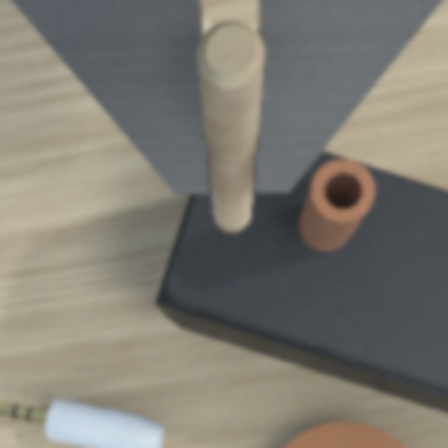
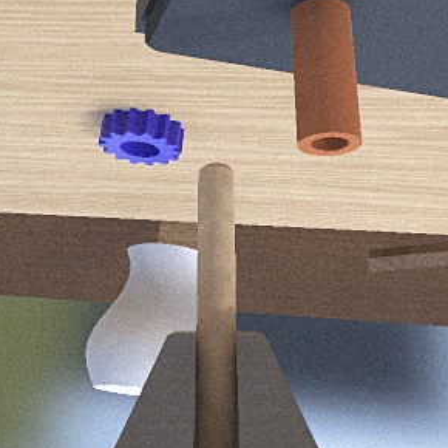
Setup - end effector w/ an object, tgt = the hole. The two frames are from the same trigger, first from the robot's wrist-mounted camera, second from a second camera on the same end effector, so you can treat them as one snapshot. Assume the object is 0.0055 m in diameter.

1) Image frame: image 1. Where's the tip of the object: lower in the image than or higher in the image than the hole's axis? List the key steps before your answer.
Tip at [232, 214], hole at [343, 190]
Gap along the axis ≈ 2.2 mm
Pushed straight in, it lands at [232, 218]
Its miss has a component of 26.5 px toward the bottom of the picture
Scale that way ≈ 6.61 px/mm
Offset = 26.5 / 6.61 = 4.0 mm
So: Lower
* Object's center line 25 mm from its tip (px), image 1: [231, 164]
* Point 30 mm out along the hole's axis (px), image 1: [379, 120]
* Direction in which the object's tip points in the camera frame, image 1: [0.03, -0.02, 1.00]
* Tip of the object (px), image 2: [216, 167]
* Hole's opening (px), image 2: [329, 144]
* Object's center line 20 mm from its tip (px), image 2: [216, 302]
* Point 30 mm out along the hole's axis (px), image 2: [344, 357]
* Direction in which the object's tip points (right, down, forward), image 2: [0.00, -0.91, 0.41]
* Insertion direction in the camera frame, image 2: [0.00, -0.91, 0.41]
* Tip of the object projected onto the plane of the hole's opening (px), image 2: [216, 153]
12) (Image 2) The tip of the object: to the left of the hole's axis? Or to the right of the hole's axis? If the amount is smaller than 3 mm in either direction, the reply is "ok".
Left
